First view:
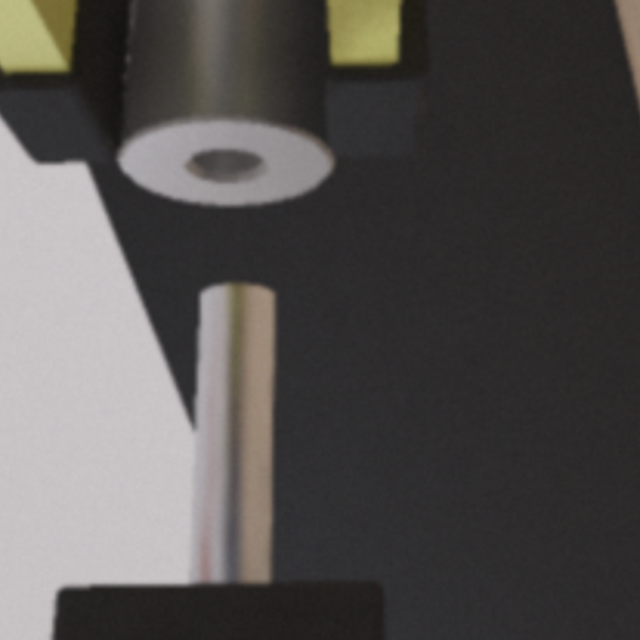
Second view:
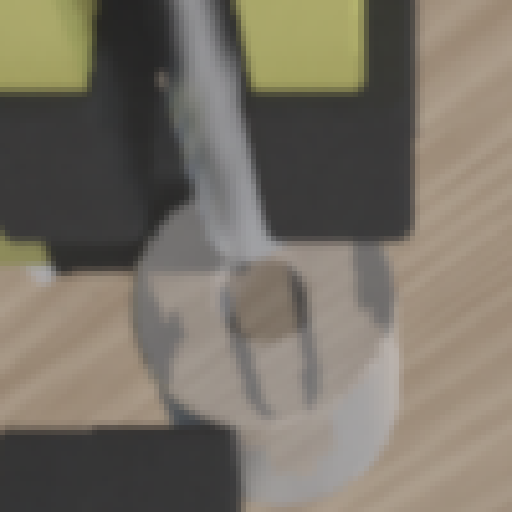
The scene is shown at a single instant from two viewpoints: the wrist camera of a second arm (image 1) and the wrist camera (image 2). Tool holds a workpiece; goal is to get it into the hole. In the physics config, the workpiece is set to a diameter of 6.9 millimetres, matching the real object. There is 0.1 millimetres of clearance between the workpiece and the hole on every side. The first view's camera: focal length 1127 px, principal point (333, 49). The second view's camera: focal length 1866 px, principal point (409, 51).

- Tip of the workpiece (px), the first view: (238, 295)
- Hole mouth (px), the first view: (226, 166)
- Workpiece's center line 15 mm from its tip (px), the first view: (233, 461)
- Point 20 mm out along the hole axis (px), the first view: (219, 367)
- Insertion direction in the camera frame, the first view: [-0.01, -0.87, 0.49]
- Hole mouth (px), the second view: (262, 296)
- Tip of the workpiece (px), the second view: (249, 217)
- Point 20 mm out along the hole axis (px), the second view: (241, 202)
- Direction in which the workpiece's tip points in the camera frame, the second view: [0.01, 0.45, 0.89]
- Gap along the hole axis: 13.3 mm
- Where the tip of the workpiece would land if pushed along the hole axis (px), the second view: (262, 278)
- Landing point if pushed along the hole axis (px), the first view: (241, 166)

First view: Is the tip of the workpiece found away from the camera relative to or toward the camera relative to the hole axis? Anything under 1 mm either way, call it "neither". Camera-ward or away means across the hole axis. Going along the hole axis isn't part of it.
neither
